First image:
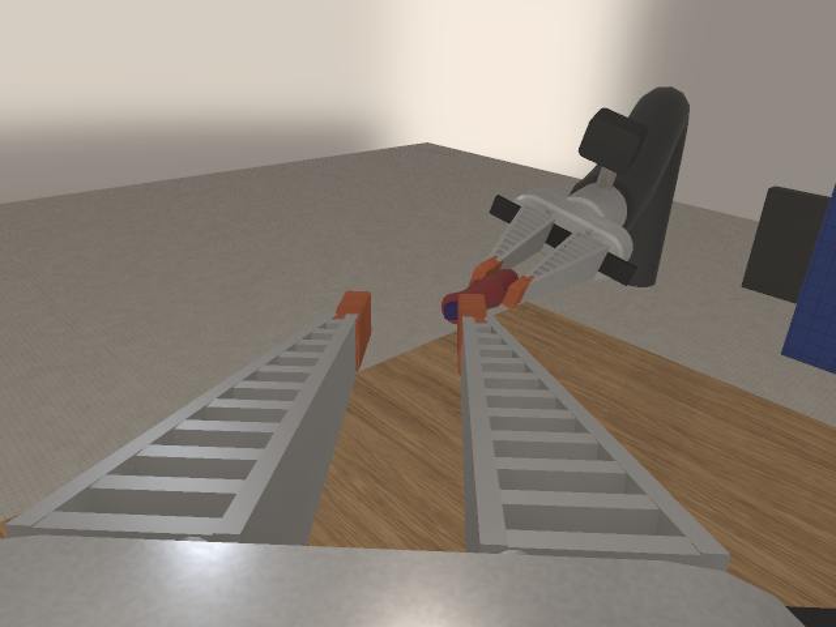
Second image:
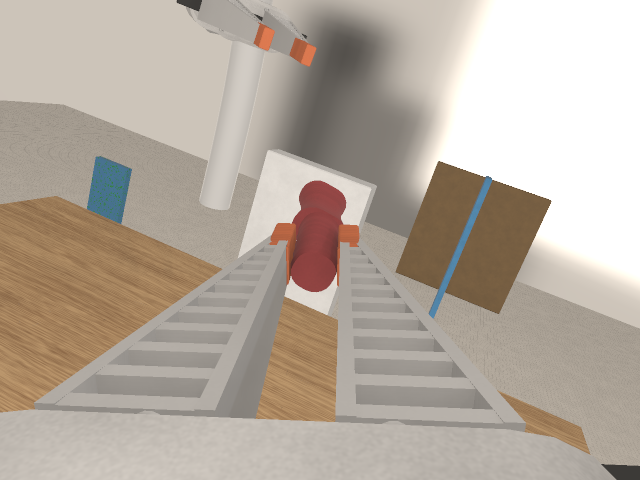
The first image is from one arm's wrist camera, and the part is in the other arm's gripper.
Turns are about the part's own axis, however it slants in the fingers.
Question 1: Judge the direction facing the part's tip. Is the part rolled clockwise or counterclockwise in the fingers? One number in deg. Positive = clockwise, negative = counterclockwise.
-30

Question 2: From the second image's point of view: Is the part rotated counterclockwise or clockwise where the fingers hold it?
clockwise

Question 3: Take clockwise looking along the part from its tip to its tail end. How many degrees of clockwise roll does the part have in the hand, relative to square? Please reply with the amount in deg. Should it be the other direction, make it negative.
-30

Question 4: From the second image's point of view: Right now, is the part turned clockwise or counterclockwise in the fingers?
clockwise
